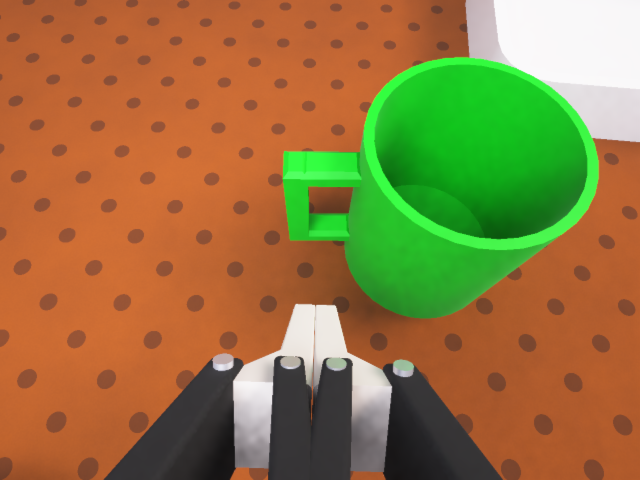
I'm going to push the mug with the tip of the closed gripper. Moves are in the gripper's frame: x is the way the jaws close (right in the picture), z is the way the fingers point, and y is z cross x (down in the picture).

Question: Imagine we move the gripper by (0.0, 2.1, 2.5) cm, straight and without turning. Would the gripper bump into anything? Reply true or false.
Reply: false

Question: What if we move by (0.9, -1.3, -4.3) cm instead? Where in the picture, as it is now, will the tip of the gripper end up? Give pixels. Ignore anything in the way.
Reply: (355, 382)

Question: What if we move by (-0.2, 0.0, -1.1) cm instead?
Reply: (306, 356)
